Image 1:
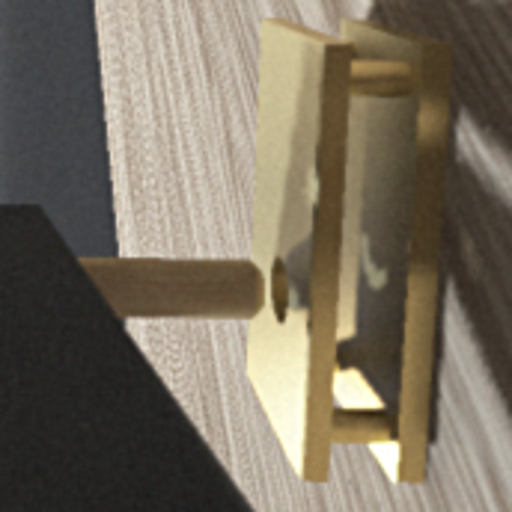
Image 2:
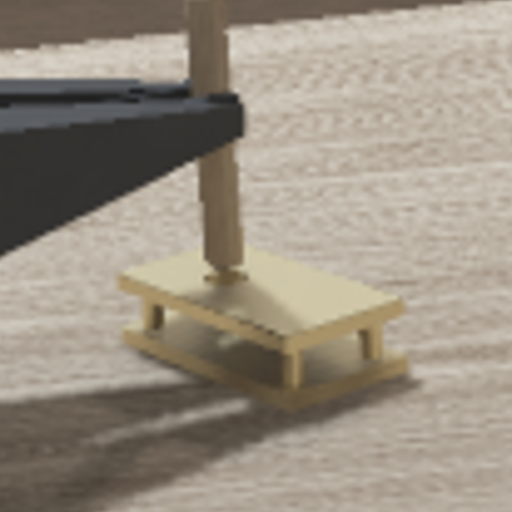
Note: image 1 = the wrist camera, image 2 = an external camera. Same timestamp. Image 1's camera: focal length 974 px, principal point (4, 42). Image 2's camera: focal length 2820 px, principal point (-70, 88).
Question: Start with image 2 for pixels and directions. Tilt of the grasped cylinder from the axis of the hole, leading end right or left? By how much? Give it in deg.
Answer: 0 degrees
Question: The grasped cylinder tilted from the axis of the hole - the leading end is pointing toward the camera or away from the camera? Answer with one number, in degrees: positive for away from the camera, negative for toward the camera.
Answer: 0
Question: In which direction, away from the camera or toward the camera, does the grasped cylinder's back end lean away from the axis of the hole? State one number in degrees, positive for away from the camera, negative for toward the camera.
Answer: 0
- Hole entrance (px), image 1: (279, 290)
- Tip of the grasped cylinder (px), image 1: (260, 289)
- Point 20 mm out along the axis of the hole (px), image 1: (146, 288)
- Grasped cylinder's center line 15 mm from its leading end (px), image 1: (161, 288)
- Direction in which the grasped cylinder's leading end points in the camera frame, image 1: [1.00, 0.01, -0.01]
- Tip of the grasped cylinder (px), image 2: (225, 266)
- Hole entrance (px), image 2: (226, 278)
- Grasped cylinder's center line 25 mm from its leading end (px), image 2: (216, 161)
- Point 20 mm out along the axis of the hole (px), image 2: (219, 193)
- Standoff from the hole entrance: 3 mm
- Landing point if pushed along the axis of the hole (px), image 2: (226, 277)
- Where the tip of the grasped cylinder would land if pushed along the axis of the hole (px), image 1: (279, 289)
